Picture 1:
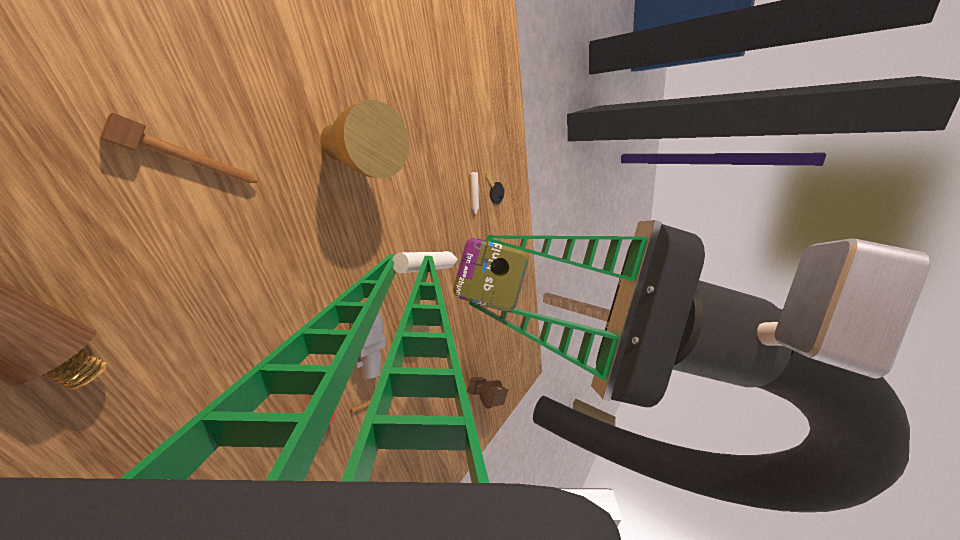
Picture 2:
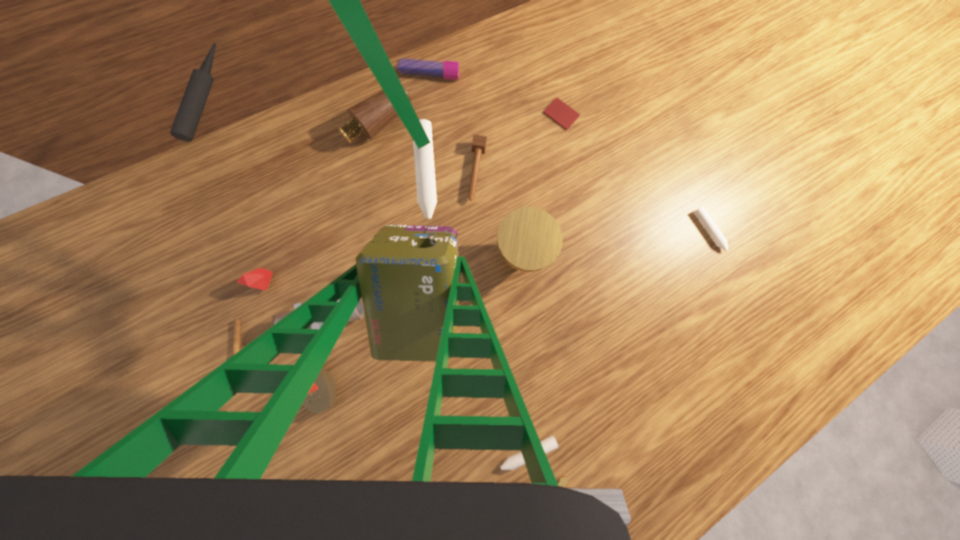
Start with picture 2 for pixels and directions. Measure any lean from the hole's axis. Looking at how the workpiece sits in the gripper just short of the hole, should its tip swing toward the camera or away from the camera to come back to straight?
Its tip should swing 27° away from the camera.
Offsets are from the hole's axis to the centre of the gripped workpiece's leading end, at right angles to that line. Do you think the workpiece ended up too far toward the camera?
No
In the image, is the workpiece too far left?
No
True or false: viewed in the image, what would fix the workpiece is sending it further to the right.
False
